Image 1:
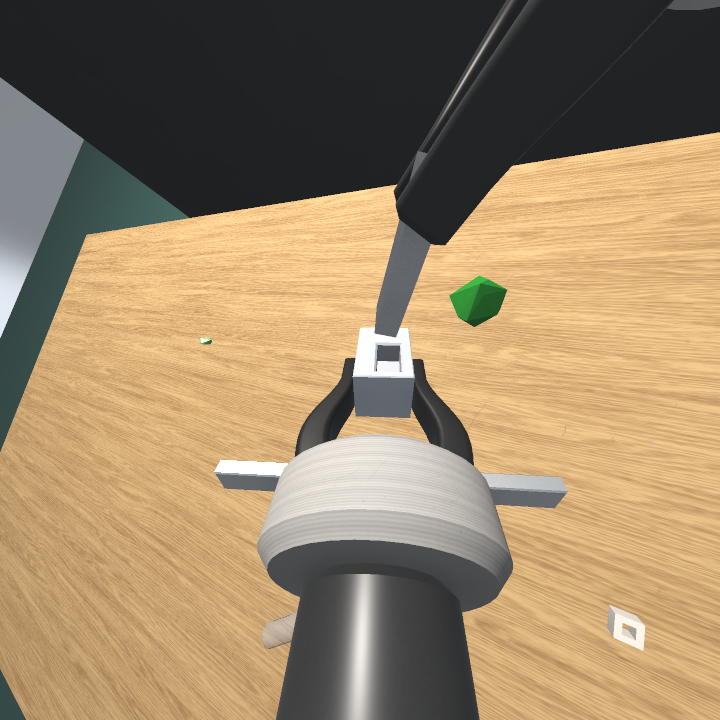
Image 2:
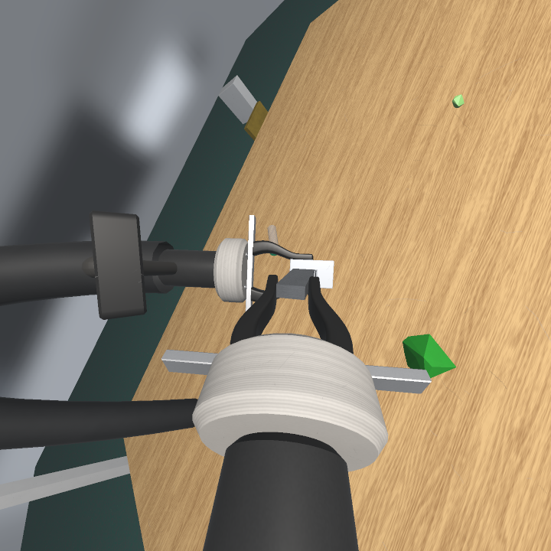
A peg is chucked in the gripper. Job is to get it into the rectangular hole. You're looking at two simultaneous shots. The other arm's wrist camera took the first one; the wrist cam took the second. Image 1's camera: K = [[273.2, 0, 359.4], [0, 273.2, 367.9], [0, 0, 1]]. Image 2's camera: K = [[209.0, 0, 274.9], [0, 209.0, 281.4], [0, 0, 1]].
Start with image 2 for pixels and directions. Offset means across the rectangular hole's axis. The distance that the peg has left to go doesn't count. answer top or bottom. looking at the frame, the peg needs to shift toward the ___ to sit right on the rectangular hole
bottom
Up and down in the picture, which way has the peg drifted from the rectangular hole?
Up
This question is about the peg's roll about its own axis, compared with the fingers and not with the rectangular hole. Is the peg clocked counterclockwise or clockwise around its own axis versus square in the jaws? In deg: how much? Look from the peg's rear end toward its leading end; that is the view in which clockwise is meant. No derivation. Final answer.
counterclockwise, 1°
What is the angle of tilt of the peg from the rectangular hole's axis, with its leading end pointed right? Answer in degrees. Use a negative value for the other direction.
11
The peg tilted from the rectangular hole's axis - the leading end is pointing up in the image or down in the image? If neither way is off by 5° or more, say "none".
up
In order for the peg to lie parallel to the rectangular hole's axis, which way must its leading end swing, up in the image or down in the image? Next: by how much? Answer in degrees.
down, 12°
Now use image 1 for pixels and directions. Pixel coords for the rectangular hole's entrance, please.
(388, 356)
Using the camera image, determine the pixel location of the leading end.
(385, 320)
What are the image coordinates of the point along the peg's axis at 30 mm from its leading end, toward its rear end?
(405, 257)
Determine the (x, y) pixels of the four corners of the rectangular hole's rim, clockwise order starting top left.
(377, 343), (400, 343), (401, 370), (376, 370)
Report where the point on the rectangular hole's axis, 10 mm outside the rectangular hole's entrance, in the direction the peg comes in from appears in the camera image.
(389, 339)
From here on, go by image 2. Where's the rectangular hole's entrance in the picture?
(305, 276)
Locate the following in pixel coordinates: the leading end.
(303, 274)
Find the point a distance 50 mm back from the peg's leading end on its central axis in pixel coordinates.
(292, 288)
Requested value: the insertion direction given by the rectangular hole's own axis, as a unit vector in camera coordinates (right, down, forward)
[0.09, -0.03, 1.00]
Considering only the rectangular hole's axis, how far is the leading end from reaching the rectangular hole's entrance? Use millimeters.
22 mm
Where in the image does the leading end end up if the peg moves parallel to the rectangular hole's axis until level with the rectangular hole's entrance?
(302, 274)
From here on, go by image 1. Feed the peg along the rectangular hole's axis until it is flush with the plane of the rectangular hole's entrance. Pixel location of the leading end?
(385, 359)
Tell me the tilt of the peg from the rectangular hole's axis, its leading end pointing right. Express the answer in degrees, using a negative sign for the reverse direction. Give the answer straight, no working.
-13
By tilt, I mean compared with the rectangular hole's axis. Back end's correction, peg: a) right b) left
b
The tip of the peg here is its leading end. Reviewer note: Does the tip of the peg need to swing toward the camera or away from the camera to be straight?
The tip needs to swing 11° toward the camera.
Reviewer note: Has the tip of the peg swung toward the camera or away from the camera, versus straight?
The tip has swung 11° away from the camera.
